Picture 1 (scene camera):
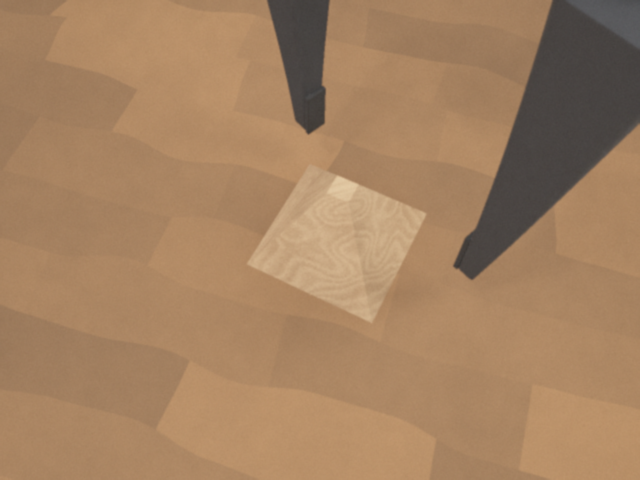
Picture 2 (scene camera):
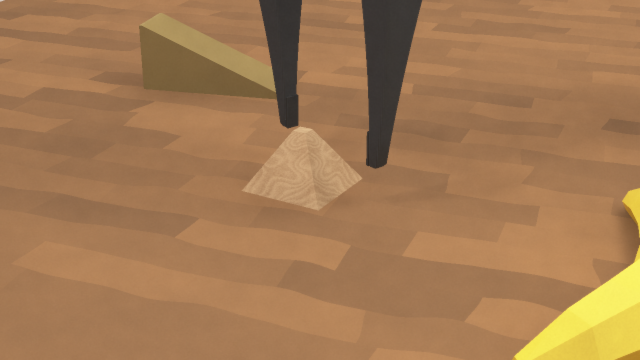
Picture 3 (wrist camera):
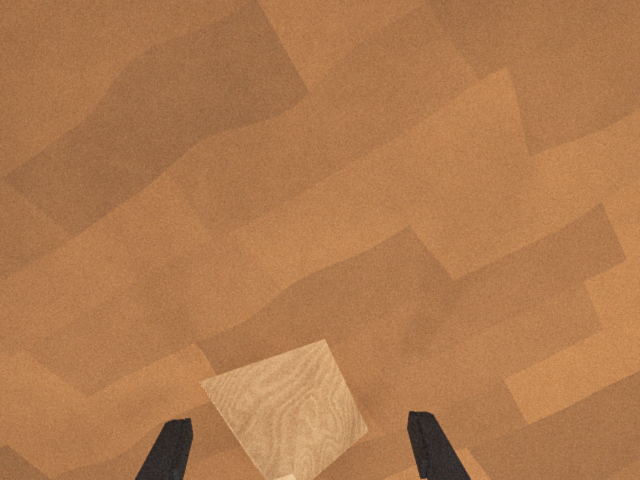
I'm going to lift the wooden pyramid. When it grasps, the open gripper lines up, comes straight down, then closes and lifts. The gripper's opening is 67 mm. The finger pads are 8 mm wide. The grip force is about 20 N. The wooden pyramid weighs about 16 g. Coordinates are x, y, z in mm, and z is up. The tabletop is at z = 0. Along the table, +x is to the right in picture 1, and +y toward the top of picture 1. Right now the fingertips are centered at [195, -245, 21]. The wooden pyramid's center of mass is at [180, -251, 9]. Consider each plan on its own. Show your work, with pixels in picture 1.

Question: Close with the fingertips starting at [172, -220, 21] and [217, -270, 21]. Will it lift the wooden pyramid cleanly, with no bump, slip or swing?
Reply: Open fingertips: [316, 129] and [460, 259]
Their height above the table: 21 mm
Way in: clear.
The fingers overlap it by 3 mm from their tips.
They meet a corner or a slope.
That's too steep for friction to hold.
Answer: No.

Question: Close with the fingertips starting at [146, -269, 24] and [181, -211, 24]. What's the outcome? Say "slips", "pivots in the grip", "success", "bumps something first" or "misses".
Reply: Open fingertips: [228, 249] and [341, 105]
Their height above the table: 24 mm
Way in: clear.
Between the pads: nothing. They close 8 mm to the side of it.
Answer: misses
